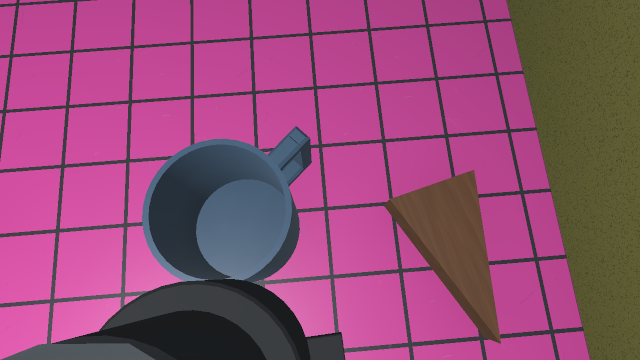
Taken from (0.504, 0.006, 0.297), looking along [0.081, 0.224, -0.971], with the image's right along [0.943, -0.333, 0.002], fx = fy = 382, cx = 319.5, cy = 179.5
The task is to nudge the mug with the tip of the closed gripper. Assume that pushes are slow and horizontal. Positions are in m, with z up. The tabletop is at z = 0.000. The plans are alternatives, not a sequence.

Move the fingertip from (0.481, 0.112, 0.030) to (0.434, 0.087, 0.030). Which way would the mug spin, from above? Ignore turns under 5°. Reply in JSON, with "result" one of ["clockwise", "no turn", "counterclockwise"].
{"result": "counterclockwise"}

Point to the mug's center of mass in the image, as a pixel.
(242, 215)

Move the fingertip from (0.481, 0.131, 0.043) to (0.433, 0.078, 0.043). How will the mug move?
It slides, and turns counterclockwise by about 35° (seen from above).
